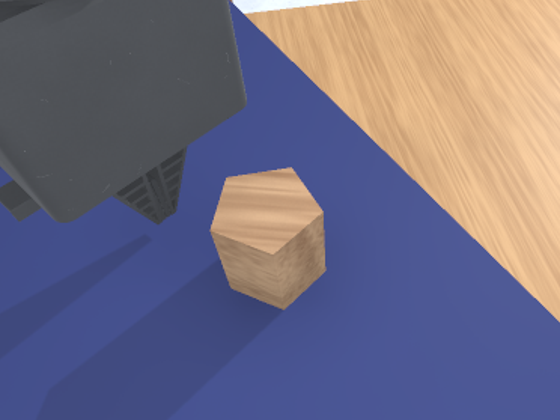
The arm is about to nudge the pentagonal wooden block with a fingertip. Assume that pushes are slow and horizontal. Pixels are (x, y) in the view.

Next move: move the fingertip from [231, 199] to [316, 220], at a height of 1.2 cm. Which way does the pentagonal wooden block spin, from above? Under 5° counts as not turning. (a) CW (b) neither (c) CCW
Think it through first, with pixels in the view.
In the view, it goes mostly right.
The center of mass is at [271, 239]. Projected to the push's height, it's at [273, 251].
The push's line passes above the center of mass.
Pushing right, above the center of mass, turns it clockwise.
Answer: a
